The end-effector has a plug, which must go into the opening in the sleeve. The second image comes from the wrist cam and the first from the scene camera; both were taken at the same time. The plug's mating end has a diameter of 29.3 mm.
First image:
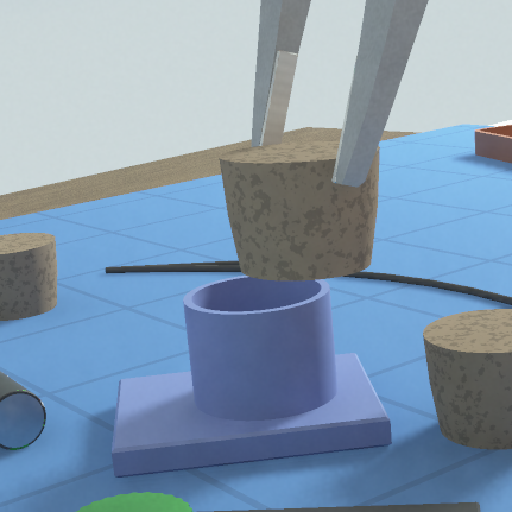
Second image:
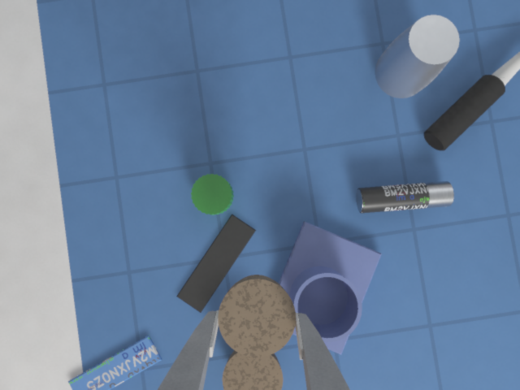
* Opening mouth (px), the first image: [256, 292]
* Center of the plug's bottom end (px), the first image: [305, 265]
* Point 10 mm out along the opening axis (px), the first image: [252, 249]
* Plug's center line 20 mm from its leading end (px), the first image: [299, 164]
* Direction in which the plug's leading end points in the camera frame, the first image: [0.06, 0.97, 0.25]
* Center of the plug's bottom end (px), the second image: [256, 302]
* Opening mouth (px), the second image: [327, 307]
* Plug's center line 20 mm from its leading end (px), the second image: [257, 316]
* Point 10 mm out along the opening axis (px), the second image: [331, 312]
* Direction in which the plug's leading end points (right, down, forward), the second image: [-0.01, 0.01, 1.00]
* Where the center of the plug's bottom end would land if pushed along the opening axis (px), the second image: [256, 296]
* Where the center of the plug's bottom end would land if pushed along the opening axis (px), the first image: [311, 331]
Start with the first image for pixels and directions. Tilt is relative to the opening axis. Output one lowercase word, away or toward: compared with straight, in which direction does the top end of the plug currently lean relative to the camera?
away
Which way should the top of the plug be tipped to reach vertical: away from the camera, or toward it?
toward
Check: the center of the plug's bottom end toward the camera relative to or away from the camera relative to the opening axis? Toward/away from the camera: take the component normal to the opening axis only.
Toward
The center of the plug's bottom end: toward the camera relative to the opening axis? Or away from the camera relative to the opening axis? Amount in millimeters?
Toward, 34 mm
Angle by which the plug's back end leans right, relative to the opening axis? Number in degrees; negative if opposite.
1
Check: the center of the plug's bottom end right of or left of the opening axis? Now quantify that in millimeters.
Right, 11 mm
